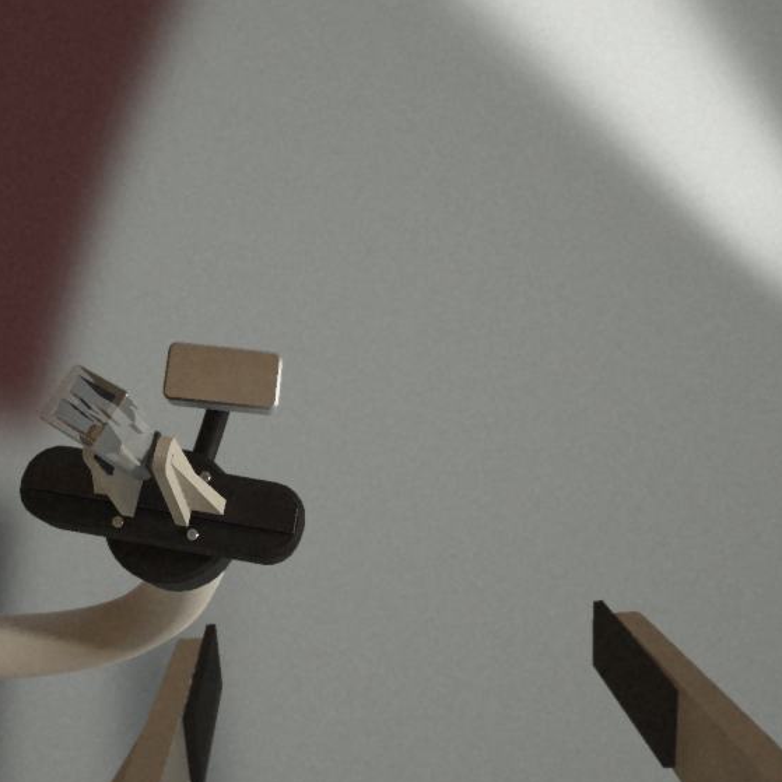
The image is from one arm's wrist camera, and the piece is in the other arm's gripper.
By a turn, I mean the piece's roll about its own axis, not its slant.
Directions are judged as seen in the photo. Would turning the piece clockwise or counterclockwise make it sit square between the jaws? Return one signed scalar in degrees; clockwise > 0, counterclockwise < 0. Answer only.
-19
